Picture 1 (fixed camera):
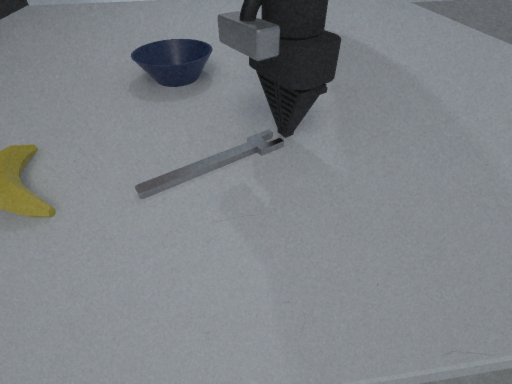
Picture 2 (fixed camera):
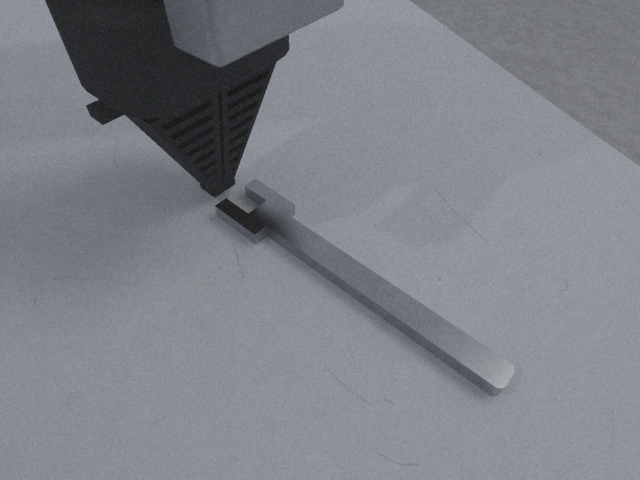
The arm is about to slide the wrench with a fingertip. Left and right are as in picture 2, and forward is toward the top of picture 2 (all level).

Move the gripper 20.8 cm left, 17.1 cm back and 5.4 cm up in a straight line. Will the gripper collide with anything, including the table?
No.
